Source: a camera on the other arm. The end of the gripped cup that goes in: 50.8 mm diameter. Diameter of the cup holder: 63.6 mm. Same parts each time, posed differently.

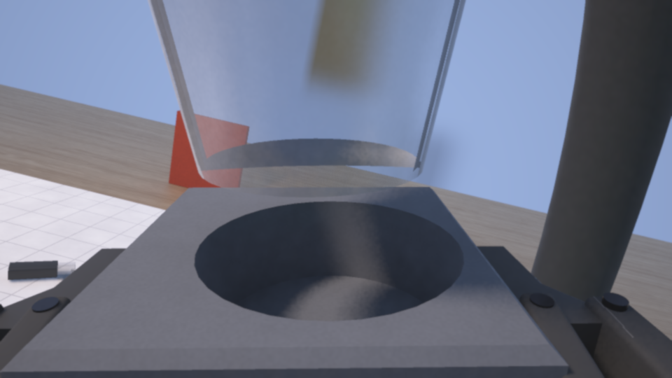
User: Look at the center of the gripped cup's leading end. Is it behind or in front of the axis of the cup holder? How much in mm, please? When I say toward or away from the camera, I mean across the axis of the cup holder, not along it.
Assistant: 1 mm behind
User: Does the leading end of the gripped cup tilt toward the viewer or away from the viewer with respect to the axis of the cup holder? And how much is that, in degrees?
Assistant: 0.0°
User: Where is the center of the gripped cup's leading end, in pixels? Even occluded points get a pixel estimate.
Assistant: [312, 162]

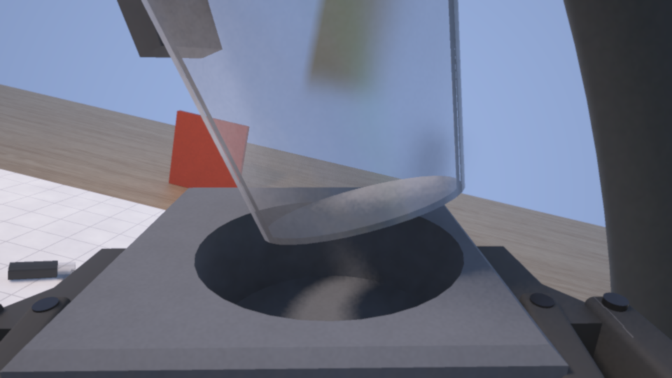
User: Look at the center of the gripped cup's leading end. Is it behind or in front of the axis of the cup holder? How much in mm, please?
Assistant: 5 mm behind
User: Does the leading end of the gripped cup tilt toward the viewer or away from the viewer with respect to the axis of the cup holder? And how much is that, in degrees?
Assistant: 8.8° toward
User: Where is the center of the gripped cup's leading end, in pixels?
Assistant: [361, 207]
